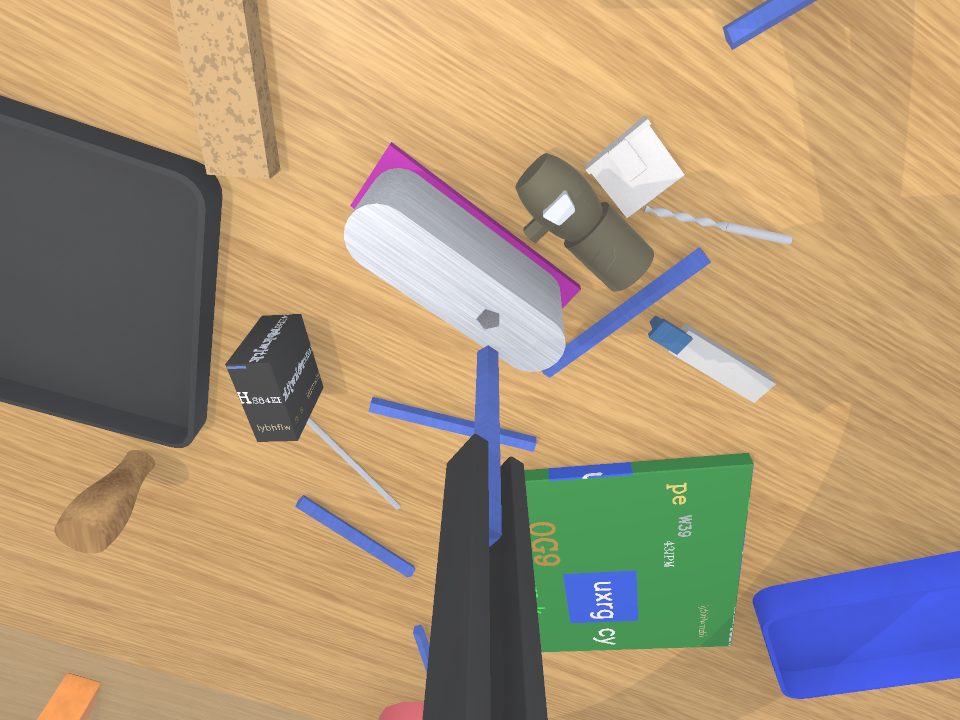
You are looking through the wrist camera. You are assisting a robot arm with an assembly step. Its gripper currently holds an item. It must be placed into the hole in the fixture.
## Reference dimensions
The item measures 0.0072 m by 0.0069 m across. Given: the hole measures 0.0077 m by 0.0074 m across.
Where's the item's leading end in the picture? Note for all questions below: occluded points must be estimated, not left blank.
(487, 354)
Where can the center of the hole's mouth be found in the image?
(488, 320)
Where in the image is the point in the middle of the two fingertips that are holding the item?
(485, 461)
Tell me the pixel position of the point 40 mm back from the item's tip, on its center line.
(486, 430)
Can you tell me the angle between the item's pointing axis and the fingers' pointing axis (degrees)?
5.7°
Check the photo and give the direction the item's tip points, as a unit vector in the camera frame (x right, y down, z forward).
[0.01, -0.55, 0.84]
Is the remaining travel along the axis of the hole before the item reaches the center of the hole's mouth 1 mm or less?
Yes
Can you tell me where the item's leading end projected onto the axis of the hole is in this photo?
(488, 320)
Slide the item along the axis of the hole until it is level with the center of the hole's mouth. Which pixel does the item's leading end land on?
(487, 353)
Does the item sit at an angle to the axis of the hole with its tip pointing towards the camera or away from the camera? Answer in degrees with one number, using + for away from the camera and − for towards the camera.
1.4
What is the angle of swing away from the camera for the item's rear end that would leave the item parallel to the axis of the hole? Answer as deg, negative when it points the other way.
1.4
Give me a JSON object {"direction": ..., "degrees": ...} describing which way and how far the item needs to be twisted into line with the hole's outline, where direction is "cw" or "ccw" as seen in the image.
{"direction": "ccw", "degrees": 19.2}
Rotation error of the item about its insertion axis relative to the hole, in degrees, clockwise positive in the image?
+19.2
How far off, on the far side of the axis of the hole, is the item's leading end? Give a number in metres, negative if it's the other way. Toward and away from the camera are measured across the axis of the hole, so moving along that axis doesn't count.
0.0134
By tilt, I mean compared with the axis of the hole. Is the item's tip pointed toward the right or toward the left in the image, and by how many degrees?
Toward the left, 2.7°
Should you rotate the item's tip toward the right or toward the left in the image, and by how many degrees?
Toward the right, 2.7°
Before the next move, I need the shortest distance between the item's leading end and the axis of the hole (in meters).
0.0134 m
